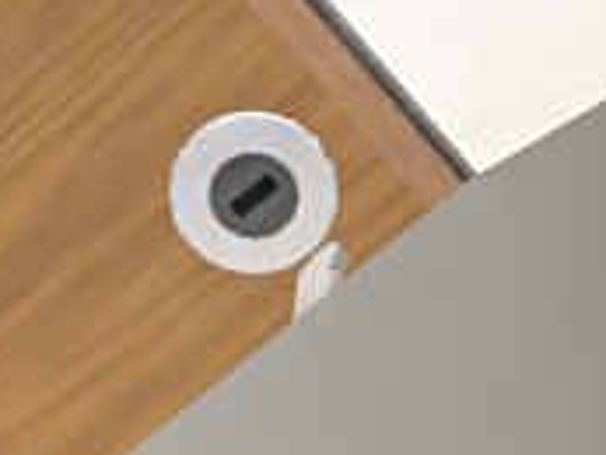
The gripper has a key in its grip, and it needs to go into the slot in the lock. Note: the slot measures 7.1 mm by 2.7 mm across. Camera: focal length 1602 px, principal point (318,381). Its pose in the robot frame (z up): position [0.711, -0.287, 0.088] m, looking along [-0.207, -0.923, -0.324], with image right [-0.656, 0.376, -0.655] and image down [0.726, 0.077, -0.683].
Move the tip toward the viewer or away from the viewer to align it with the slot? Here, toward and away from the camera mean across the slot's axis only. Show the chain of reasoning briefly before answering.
Tip at (328,254), slot at (253,196)
Gap along the axis ≈ 43.5 mm
Pushed straight in, it lands at (324,140)
Its miss has a component of 58.2 px toward the viewer
Scale that way ≈ 7.1 px/mm
Offset = 58.2 / 7.1 = 8.2 mm
Final answer: Away
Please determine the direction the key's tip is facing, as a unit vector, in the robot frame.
[-0.51, -0.86, -0.04]
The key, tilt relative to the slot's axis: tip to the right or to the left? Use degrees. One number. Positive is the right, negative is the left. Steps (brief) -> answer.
Tip at (328,254)
10 mm back along its center line: (325,286)
If it were straight, that would be at (329,288)
The difference has a component of 4.1 px to the left
At about 9.61 px/mm, that's 4.1 / 9.61 = 0.4 mm
Its back end leans asin(0.4 / 10) = 2° that way, so its tip points to the right
Final answer: 2
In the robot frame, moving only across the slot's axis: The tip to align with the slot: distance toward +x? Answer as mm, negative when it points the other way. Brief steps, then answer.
Move to the right ≈ -9.3 mm, along [-0.63, 0.36, -0.69]
Move away from the viewer ≈ 8.2 mm, along [0.60, -0.34, -0.73]
x: -9.3 × -0.63 + 8.2 × 0.6 = 10.8 mm
Final answer: 10.8
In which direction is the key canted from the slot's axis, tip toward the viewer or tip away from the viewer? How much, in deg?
Away, 1 deg
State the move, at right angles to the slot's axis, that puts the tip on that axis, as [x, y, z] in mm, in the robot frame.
[10.8, -6.1, 0.4]
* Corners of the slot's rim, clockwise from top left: (227,205), (266,172), (280,186), (241,219)
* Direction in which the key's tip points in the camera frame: [0.04, -0.41, 0.91]
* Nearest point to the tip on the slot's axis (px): (241,320)
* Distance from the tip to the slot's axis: 12.4 mm
